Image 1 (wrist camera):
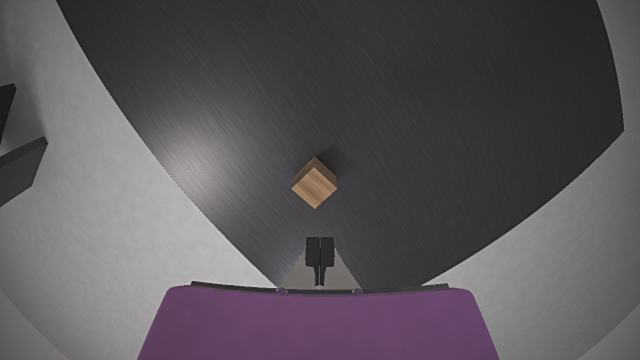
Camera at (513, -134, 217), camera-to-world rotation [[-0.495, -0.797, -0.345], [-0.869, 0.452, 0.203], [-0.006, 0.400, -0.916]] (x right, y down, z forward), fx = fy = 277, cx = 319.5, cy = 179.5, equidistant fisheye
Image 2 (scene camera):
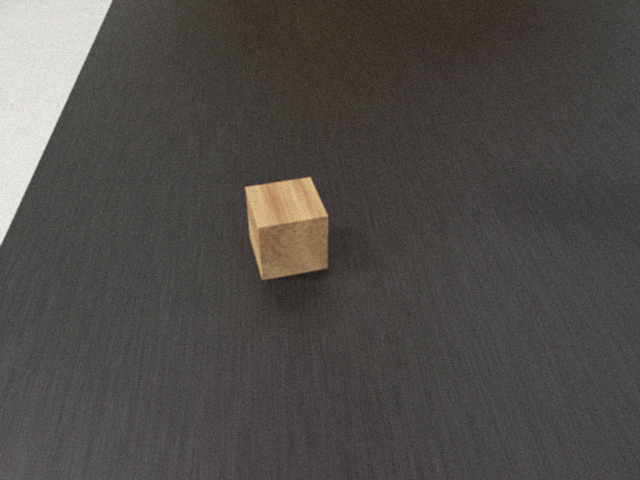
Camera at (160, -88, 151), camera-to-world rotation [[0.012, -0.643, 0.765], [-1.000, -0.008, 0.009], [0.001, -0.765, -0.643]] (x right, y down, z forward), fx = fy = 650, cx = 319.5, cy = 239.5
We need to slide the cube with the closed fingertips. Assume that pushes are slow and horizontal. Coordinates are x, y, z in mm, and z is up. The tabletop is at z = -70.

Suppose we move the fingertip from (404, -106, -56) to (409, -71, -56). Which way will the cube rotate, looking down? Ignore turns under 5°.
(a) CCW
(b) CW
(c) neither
b
